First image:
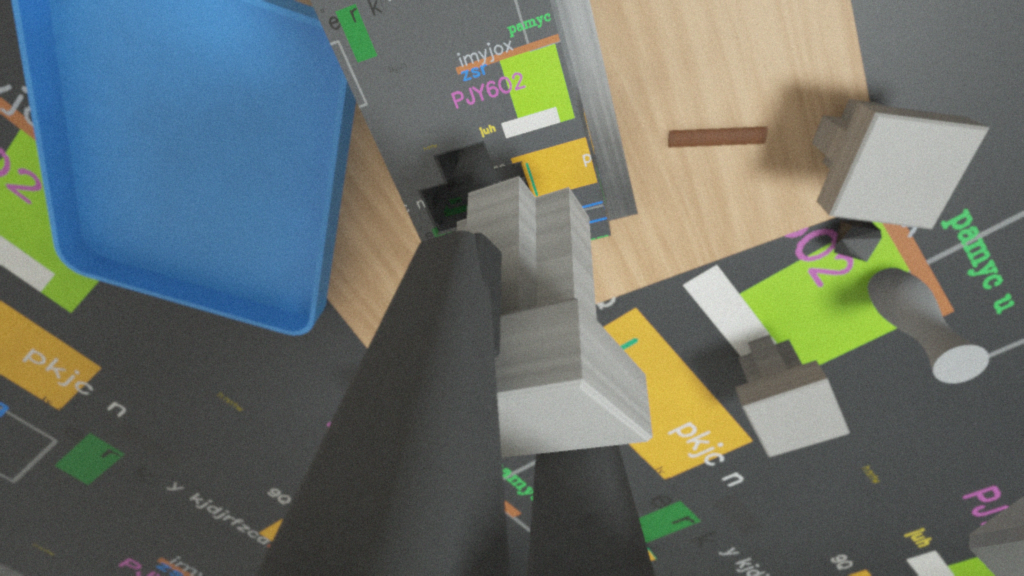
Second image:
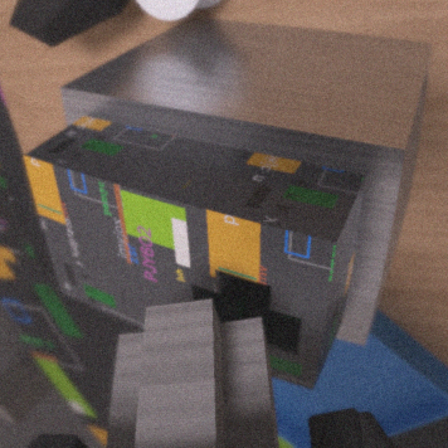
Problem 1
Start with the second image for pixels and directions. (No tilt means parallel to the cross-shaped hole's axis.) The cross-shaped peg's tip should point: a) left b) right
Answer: b
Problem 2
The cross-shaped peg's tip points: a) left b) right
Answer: a
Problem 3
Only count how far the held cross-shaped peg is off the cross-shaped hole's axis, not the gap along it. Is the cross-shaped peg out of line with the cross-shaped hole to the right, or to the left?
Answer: left
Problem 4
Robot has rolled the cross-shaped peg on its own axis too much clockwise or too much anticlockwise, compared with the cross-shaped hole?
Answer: anticlockwise
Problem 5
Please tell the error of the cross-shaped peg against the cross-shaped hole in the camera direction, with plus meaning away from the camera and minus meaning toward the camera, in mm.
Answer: -13 mm
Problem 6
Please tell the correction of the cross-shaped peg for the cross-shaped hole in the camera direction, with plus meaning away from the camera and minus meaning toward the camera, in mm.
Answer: +13 mm
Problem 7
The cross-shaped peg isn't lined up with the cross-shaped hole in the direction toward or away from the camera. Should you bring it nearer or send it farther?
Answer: Farther
